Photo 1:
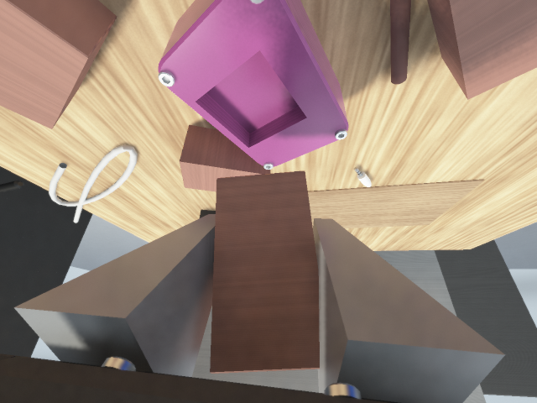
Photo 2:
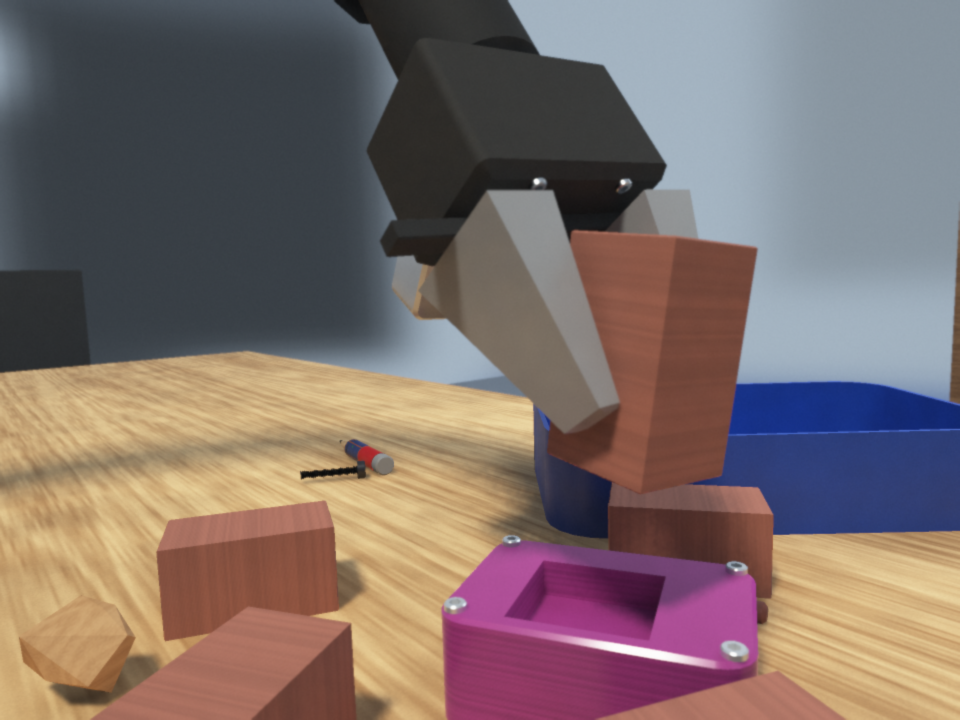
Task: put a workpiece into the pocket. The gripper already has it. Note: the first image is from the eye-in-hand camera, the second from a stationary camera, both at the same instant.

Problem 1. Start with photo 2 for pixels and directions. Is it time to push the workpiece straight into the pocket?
Not yet. Swing the workpiece's back end 7 degrees to the left, pivoting on its leading end. Roll it 32 degrees anticlockwise, as seen from its back end. Move the workpiece 12.2 mm to the left and 3.5 mm away from the viewer. Then slide it straight in.
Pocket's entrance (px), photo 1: (252, 109)
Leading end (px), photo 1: (264, 191)
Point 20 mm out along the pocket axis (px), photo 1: (250, 140)
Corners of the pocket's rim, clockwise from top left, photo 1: (195, 101), (259, 50), (307, 117), (248, 147)
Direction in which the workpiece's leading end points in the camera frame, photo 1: [-0.06, -0.93, 0.37]
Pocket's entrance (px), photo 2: (589, 595)
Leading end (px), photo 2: (632, 465)
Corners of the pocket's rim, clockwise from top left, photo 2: (543, 560), (666, 576), (649, 640), (503, 616)
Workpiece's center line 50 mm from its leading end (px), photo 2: (657, 283)
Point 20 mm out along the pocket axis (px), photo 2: (588, 529)
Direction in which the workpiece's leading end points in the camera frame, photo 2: [-0.09, 0.98, 0.17]
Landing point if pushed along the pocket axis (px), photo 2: (633, 603)
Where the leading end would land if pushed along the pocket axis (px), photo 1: (266, 127)
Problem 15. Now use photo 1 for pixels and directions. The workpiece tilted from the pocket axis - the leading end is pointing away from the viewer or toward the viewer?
Toward
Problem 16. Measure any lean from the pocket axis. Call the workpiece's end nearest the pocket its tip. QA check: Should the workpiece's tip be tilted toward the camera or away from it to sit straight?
The tip should be tilted 6° away from the camera.
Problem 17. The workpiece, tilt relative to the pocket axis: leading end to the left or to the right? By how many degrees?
Left, 5 degrees
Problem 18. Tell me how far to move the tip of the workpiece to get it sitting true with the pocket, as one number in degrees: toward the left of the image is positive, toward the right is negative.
-5°
